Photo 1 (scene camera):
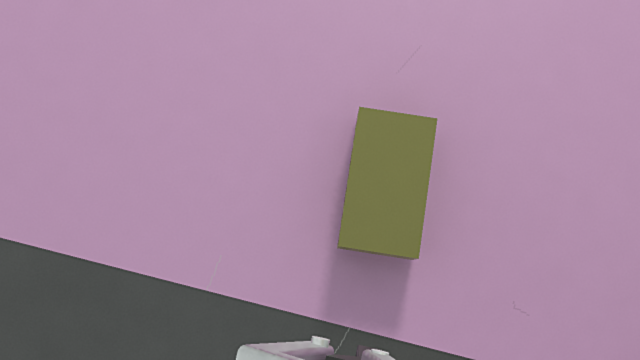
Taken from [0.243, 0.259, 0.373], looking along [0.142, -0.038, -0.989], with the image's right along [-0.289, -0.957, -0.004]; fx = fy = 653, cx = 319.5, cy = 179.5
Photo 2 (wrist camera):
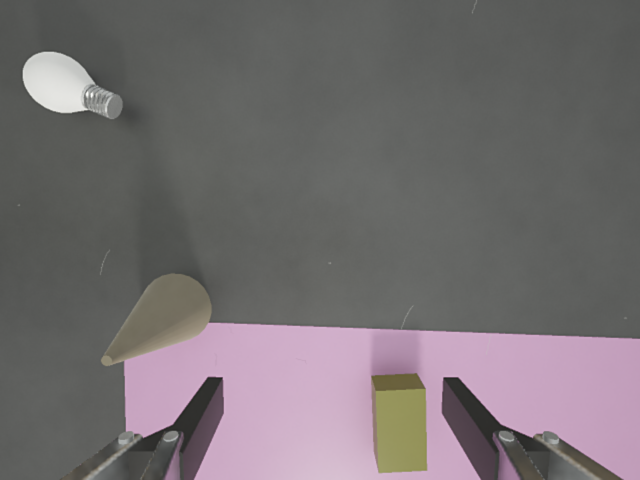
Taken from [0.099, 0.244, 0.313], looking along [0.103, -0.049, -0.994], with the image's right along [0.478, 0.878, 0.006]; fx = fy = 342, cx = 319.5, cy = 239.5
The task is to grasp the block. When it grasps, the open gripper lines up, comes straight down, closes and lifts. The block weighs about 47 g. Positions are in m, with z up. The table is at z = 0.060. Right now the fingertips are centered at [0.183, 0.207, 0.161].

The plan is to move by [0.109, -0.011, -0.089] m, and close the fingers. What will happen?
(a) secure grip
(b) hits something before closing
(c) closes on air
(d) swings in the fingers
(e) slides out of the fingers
a

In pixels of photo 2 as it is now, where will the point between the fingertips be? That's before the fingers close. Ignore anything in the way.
[382, 454]

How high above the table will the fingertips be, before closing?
0.013 m
